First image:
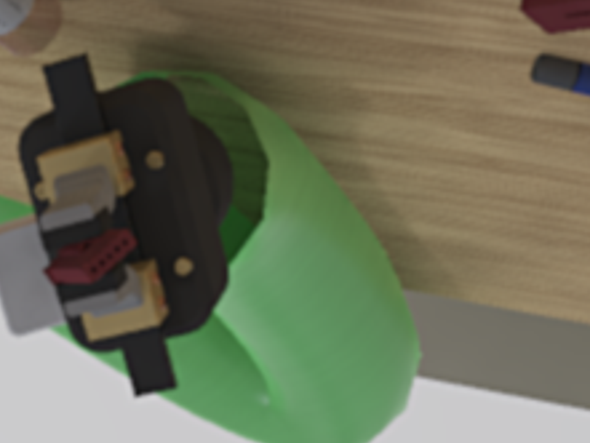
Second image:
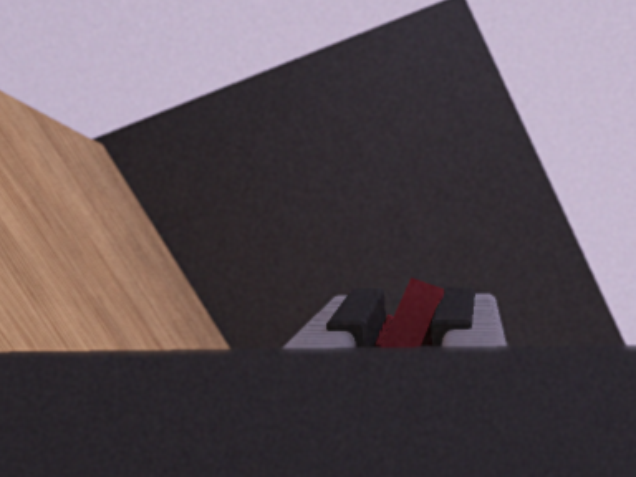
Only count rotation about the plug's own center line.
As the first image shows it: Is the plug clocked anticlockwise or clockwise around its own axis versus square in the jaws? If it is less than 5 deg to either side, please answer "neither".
anticlockwise
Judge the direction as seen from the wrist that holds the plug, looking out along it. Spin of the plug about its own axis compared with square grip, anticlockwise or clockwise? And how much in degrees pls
20 deg clockwise
